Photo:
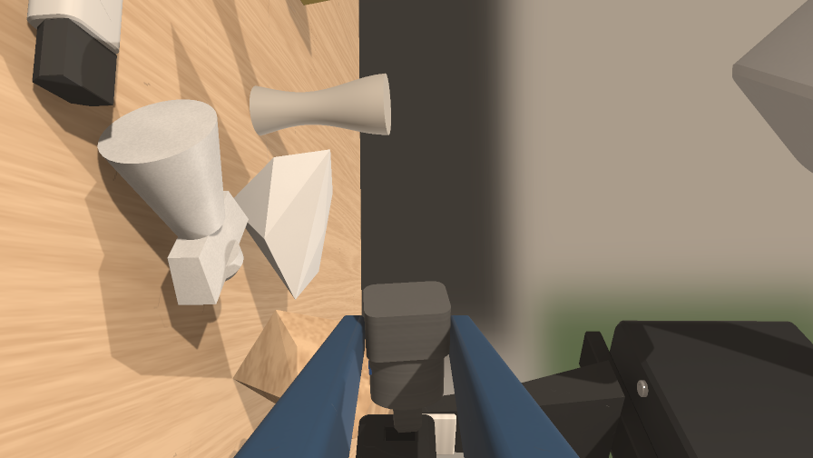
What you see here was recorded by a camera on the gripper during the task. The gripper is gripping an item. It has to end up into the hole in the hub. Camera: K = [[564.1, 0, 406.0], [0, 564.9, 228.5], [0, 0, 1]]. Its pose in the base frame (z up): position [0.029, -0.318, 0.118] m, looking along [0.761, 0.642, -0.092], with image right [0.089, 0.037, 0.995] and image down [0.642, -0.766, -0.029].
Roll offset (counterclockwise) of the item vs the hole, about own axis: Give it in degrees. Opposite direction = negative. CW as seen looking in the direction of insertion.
5
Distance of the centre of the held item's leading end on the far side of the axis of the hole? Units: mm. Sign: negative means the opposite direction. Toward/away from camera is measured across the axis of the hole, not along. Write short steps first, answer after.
Tip at (407, 428), hole at (399, 433)
Gap along the axis ≈ 0.9 mm
Pushed straight in, it lands at (407, 430)
Its miss has a component of 2.1 px away from the camera
Scale that way ≈ 2.75 px/mm
Offset = 2.1 / 2.75 = 0.8 mm
Final answer: 0.8
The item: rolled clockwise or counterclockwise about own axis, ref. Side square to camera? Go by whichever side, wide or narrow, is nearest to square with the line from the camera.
Counterclockwise
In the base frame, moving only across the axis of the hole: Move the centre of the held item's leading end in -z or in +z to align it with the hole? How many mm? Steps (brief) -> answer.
Move right ≈ -2.3 mm, along [0.09, 0.05, 0.99]
Move away from the camera ≈ -0.8 mm, along [0.35, 0.94, -0.08]
z: -2.3 × 0.99 + -0.8 × -0.08 = -2.2 mm
Final answer: -z, 2.2 mm
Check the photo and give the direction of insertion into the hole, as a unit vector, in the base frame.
[0.93, -0.35, -0.07]
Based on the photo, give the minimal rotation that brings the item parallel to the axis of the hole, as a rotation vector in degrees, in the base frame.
[1, 1, 4]
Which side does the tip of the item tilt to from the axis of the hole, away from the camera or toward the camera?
Toward
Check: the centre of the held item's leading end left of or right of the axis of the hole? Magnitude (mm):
Right, 2.3 mm
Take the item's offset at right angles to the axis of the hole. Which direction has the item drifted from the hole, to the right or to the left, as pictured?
It has drifted to the right.
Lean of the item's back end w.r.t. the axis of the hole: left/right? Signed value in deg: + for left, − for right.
0
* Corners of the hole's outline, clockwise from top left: (385, 426), (415, 426), (415, 439), (384, 439)
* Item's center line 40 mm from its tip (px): (406, 313)
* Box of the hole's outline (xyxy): [384, 426, 415, 439]
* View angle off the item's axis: 45 degrees
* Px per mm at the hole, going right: 3.4
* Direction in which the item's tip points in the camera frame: [0.01, 0.90, 0.43]
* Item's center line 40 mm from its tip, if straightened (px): (407, 320)
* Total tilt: 4 degrees
